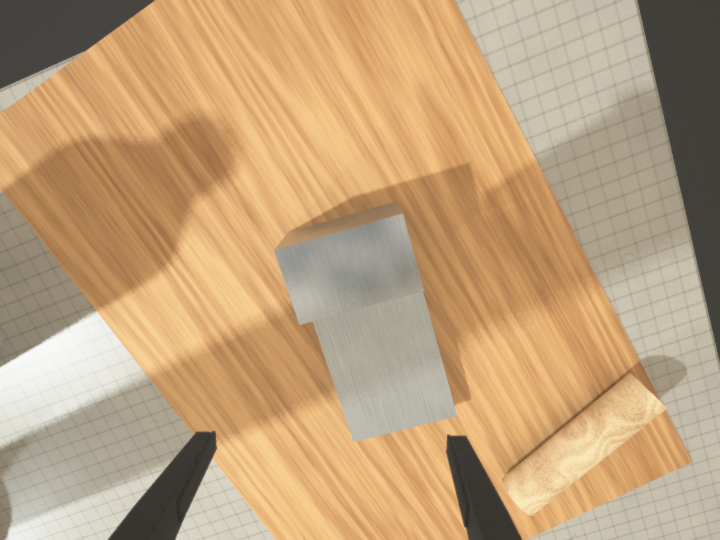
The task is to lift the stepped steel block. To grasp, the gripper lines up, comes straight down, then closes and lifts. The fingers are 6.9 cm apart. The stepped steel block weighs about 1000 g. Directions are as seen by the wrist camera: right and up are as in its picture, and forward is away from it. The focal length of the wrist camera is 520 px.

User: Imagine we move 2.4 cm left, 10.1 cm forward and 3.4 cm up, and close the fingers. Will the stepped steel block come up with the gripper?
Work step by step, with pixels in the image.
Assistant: Open fingertips: [224, 304] and [363, 306]
Their height above the table: 1.5 cm
Way in: clear.
The fingers overlap it by 2.4 cm from their tips.
They only catch its edge, so the first finger pushes it aside.
Answer: No
